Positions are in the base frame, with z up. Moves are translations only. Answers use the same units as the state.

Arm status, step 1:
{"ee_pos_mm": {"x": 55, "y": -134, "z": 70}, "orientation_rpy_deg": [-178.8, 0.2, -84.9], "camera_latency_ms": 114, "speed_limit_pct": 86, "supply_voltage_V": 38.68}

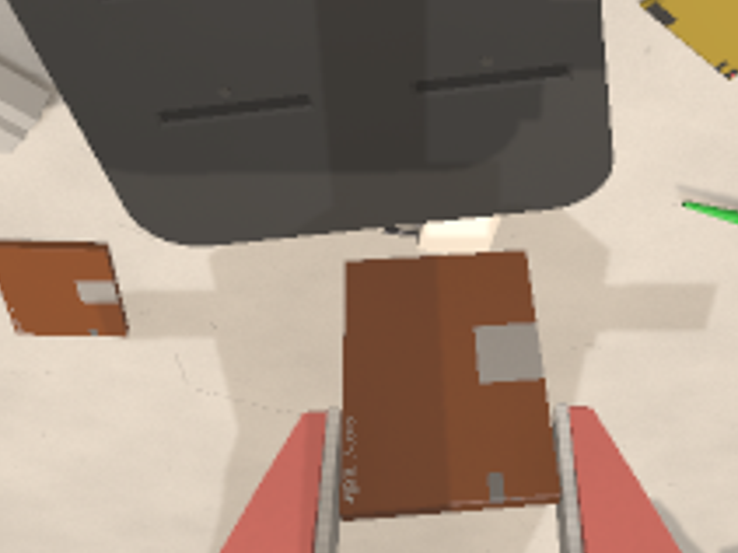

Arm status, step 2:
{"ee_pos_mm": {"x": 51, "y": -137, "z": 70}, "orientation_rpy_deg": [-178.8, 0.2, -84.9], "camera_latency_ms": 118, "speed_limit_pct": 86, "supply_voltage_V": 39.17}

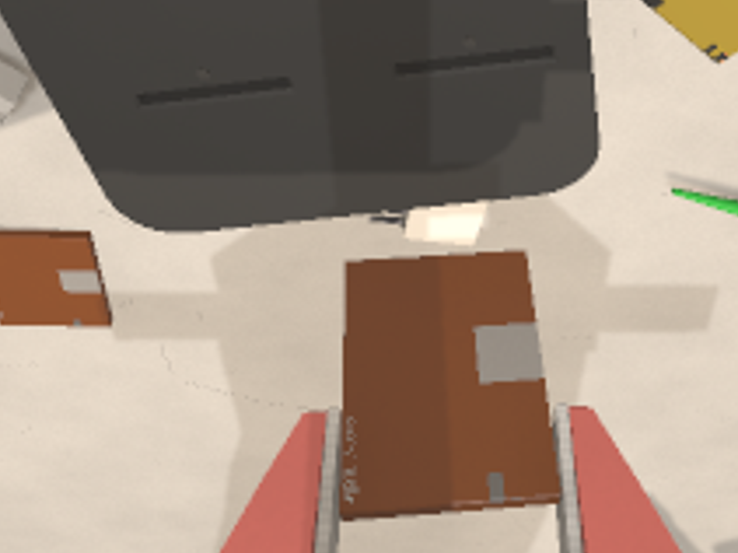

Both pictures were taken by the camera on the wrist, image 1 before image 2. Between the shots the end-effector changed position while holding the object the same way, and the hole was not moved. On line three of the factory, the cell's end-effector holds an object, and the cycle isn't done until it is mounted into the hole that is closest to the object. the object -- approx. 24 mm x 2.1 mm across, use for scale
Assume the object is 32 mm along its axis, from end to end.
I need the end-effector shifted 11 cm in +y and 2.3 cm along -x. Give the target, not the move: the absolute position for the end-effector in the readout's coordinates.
{"x": 28, "y": -27, "z": 70}
